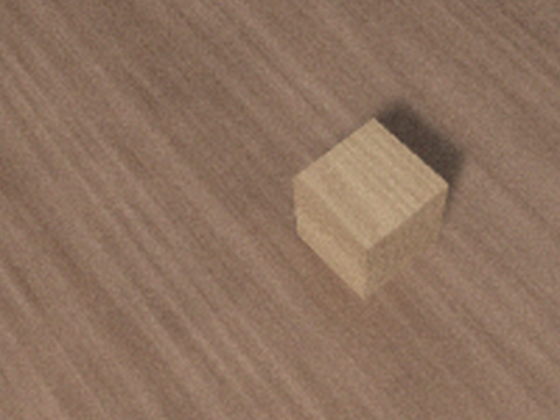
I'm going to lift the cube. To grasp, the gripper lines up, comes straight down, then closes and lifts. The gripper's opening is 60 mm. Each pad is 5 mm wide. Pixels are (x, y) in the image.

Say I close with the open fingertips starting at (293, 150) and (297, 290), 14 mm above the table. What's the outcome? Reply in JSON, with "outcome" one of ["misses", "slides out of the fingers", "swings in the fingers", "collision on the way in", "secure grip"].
{"outcome": "slides out of the fingers"}
